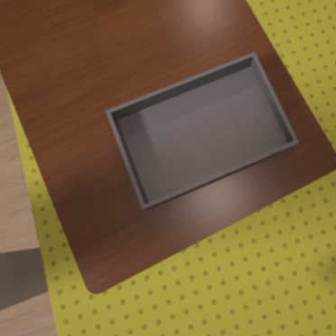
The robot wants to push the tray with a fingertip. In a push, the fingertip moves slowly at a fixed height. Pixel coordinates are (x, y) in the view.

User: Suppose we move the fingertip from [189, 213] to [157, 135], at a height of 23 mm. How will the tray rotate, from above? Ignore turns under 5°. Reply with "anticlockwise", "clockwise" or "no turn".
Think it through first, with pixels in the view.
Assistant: In the view, it goes mostly up.
The center of mass is at [202, 131]. Projected to the push's height, it's at [201, 127].
The push's line passes left of the center of mass.
Pushing up, left of the center of mass, turns it clockwise.
Answer: clockwise
